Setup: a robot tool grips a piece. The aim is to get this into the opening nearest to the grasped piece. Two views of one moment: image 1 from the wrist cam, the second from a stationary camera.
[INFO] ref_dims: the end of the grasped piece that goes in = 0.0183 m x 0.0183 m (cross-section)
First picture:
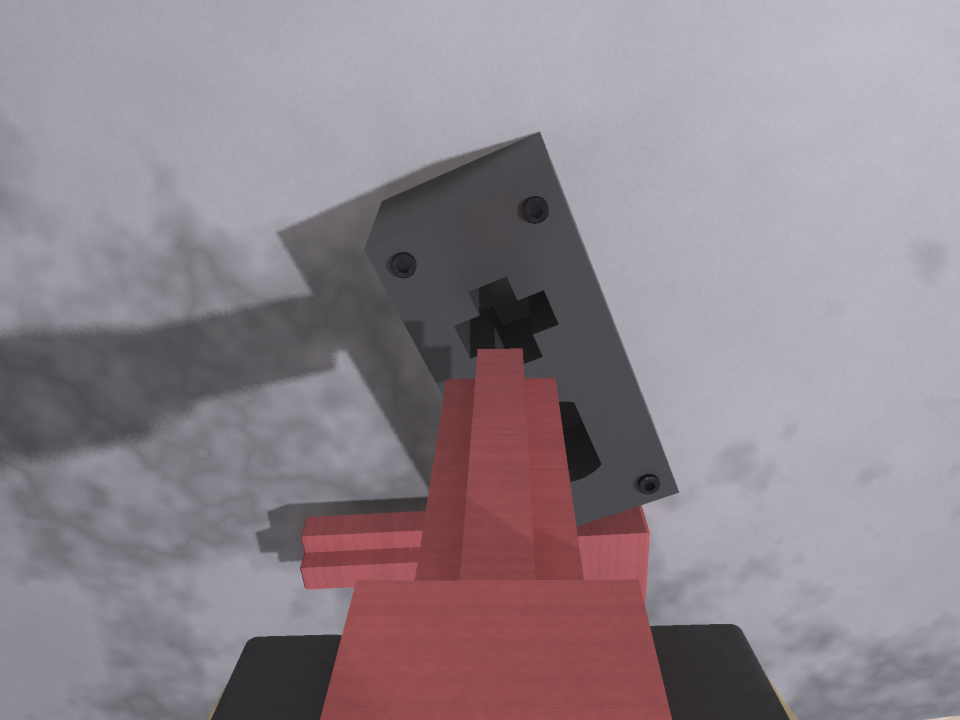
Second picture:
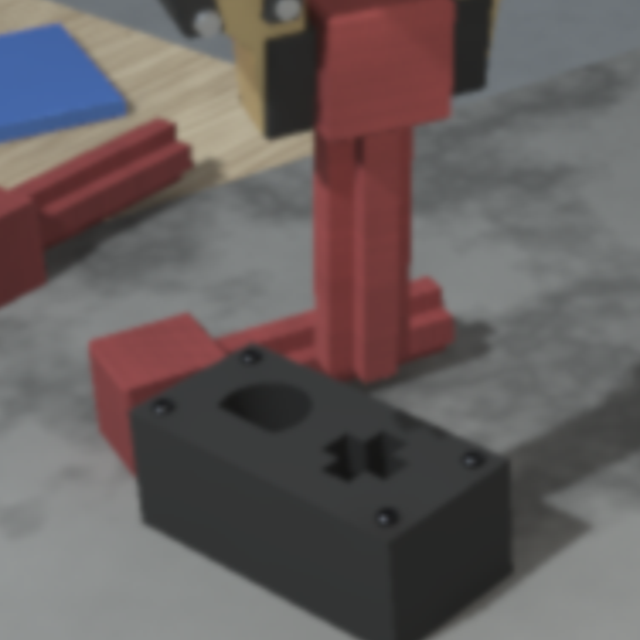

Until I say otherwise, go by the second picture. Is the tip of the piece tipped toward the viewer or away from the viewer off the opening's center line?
away

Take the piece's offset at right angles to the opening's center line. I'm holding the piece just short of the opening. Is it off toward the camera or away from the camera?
It's off away from the camera.

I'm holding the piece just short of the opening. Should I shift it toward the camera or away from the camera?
I should shift it toward the camera.

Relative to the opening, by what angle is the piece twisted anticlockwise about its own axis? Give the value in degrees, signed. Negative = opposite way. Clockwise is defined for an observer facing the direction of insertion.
-22

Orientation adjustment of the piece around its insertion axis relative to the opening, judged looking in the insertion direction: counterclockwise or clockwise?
counterclockwise

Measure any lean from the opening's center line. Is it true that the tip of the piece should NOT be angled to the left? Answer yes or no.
yes

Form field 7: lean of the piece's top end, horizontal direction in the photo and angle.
Right, 3°
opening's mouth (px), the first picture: x=506, y=325
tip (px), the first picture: x=501, y=396
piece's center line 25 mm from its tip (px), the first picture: x=500, y=478
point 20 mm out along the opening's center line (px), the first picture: x=510, y=376
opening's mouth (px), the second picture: x=365, y=456
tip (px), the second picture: x=362, y=357
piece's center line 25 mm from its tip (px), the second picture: x=362, y=256
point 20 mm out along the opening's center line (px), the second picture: x=359, y=376
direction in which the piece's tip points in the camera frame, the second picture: [-0.06, 0.86, 0.51]
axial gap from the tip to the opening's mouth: 23.0 mm
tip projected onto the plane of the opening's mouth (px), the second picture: x=368, y=448
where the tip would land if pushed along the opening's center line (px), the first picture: x=497, y=335
